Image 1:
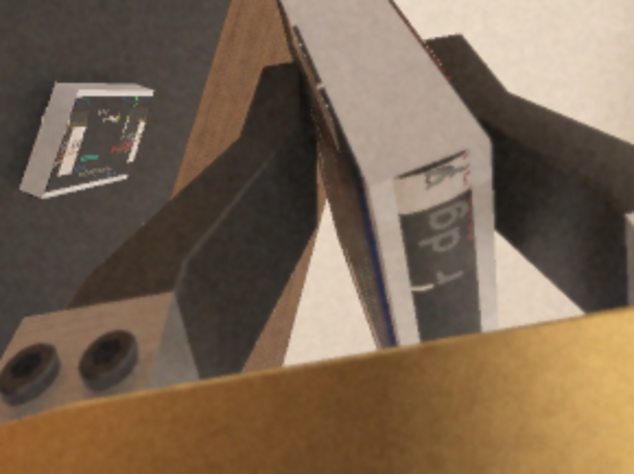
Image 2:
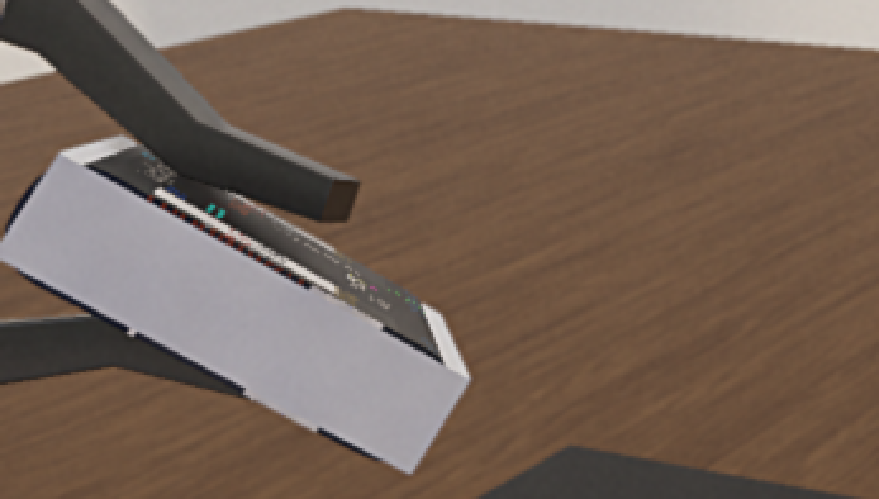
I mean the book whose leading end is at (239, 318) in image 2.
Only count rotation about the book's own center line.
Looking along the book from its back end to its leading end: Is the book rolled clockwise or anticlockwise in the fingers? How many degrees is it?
Anticlockwise, 13°
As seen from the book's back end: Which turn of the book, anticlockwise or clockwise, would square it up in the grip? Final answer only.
Clockwise
